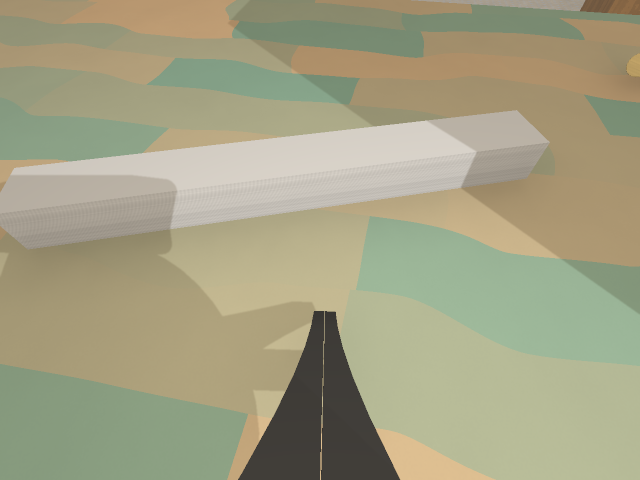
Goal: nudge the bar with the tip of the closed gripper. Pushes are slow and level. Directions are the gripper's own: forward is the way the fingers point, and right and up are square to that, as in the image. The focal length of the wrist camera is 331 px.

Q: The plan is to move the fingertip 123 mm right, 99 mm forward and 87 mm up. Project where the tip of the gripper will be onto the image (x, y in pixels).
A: [524, 128]

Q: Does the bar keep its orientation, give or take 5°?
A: No.
